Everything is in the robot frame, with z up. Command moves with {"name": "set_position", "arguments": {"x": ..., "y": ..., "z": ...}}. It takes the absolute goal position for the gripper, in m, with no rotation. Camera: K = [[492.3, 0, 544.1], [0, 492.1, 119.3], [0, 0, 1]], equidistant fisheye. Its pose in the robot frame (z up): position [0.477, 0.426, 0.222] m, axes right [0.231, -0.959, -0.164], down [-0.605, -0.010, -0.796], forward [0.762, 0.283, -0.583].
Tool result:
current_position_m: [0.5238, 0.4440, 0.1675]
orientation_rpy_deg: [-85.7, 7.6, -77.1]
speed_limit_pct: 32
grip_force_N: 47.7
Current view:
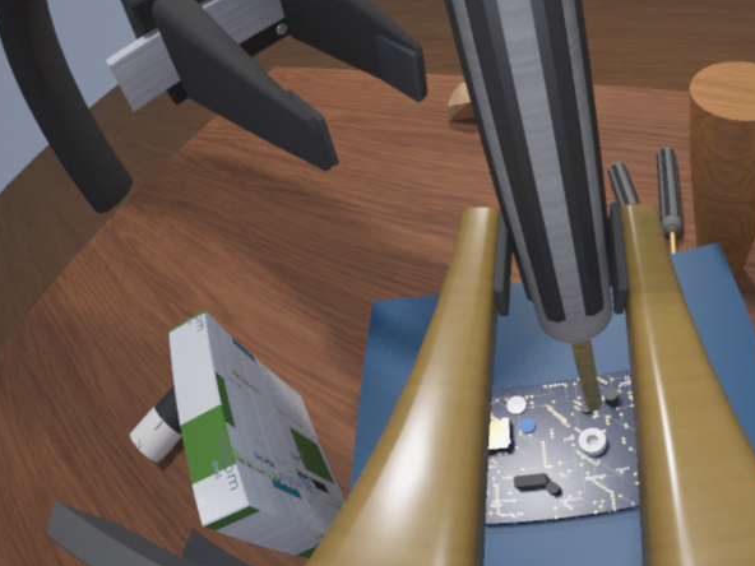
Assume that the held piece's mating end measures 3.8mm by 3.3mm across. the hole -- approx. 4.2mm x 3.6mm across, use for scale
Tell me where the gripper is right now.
[0.5238, 0.4440, 0.1675]
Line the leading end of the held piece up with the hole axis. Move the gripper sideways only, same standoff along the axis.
{"name": "set_position", "arguments": {"x": 0.5283, "y": 0.4495, "z": 0.1675}}
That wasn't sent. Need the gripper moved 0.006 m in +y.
{"name": "set_position", "arguments": {"x": 0.5238, "y": 0.4500, "z": 0.1675}}
